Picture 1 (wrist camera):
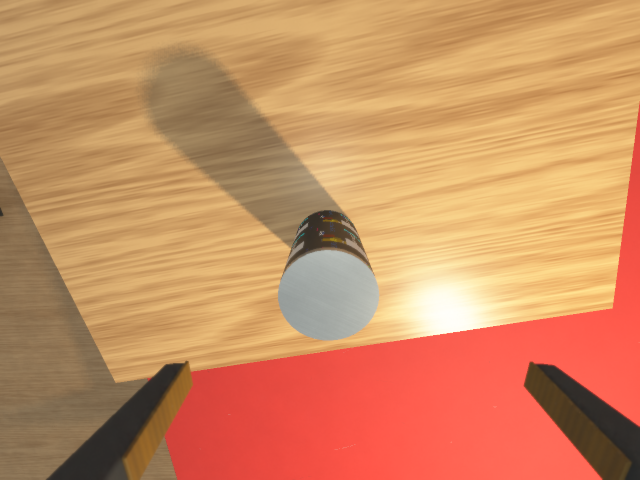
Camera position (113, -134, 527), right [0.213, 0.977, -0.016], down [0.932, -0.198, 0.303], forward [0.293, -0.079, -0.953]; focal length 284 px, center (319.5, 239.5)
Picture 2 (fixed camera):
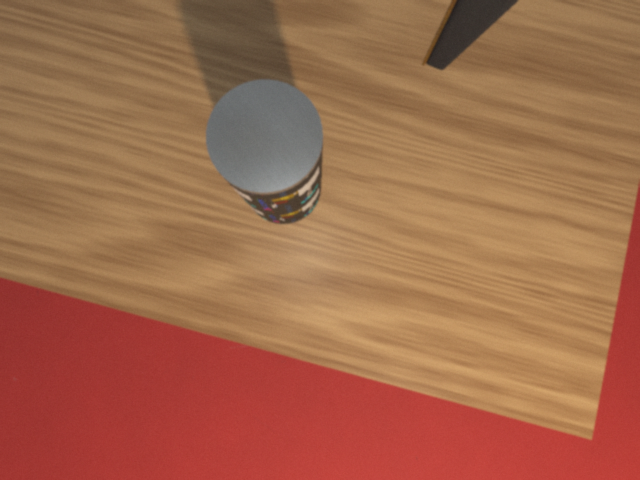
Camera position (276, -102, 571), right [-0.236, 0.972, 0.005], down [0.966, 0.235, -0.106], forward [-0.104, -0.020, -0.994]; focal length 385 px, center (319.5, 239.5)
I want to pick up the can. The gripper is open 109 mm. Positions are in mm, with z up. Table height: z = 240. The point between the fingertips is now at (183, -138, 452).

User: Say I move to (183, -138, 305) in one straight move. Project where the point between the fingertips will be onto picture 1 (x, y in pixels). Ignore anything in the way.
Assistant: (337, 238)

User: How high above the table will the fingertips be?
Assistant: 65 mm

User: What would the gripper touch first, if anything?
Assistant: Nothing
